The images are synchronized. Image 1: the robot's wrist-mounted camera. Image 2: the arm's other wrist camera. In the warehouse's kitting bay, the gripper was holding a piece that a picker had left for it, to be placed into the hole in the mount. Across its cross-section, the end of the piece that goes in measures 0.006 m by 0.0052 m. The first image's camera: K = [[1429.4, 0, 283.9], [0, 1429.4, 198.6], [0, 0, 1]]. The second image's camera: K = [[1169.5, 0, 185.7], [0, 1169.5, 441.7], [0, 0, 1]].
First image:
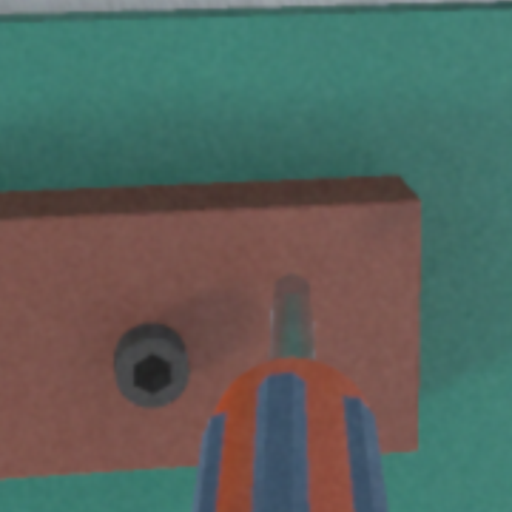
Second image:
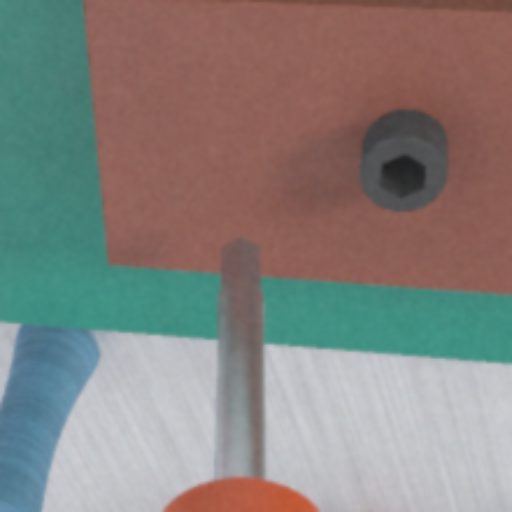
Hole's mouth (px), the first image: (152, 374)
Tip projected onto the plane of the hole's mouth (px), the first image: (290, 287)
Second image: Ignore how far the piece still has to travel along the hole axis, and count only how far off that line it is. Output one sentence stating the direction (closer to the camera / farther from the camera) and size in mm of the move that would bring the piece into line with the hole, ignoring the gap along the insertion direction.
Move it 14 mm closer to the camera.
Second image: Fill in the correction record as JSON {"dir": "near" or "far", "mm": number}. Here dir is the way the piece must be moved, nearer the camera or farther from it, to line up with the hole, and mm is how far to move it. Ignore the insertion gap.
{"dir": "near", "mm": 14}
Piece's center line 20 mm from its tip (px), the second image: (240, 345)
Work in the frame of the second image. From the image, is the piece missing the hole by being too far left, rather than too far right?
Yes
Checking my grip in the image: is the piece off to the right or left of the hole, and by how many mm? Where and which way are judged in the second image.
Left, 20 mm
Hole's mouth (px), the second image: (403, 176)
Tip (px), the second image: (240, 253)
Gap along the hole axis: 2 mm
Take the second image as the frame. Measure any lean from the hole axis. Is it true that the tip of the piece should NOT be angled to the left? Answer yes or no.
yes
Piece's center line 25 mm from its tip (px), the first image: (292, 349)
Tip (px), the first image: (291, 290)
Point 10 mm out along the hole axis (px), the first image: (155, 399)
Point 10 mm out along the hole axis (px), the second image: (400, 219)
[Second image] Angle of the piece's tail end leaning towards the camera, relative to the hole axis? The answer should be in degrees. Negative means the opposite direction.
1
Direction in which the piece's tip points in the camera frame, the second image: [0.03, -0.70, 0.71]
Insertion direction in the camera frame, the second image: [0.17, -0.69, 0.70]
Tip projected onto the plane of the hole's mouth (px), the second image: (242, 246)
